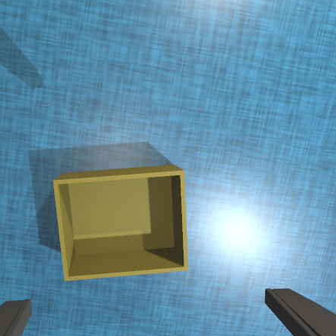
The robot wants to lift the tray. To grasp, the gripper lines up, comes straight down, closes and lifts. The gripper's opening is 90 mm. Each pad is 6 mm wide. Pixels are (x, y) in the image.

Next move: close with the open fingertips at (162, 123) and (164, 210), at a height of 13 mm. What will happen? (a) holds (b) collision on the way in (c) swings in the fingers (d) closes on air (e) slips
a
